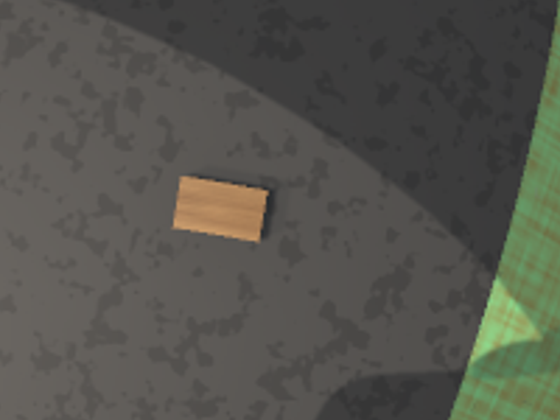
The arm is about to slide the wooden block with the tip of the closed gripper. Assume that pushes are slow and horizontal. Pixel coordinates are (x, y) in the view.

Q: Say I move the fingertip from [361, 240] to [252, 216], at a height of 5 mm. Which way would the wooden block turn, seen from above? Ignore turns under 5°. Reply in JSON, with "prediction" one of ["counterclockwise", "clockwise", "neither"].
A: {"prediction": "neither"}
